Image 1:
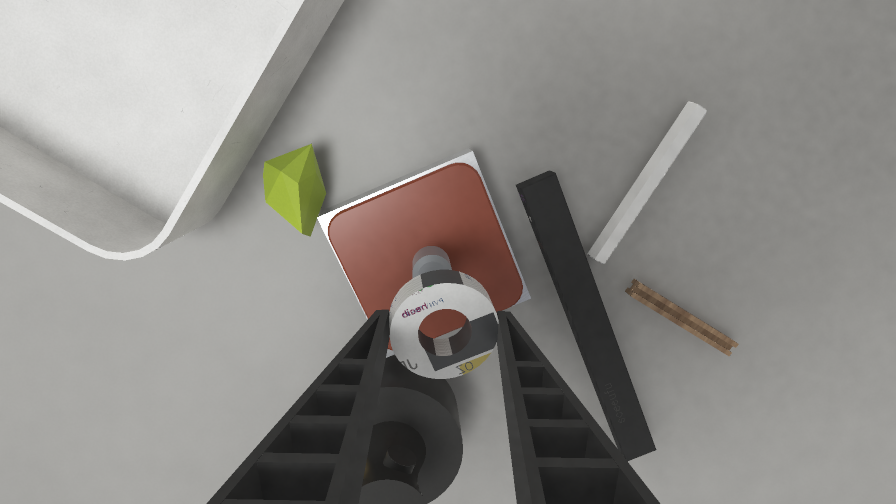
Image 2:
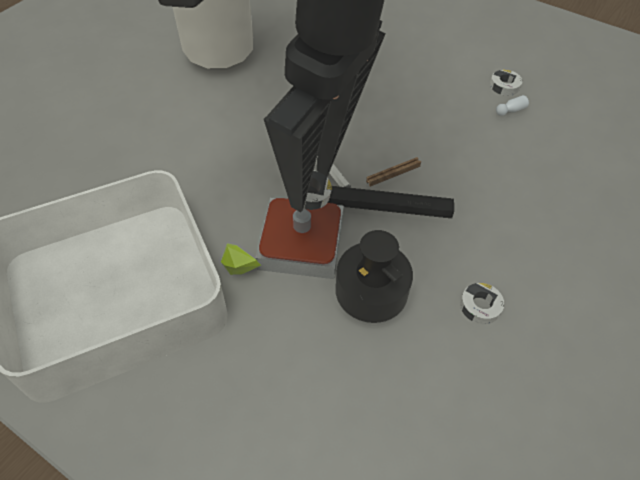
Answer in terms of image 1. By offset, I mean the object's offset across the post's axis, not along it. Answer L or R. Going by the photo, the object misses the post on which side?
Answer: R
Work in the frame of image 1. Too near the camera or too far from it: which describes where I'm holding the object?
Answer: Too far from it.
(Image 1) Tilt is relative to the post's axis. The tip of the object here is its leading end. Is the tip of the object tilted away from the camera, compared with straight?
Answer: No
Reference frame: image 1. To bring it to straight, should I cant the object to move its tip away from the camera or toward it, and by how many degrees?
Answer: Tip away from the camera, 8°
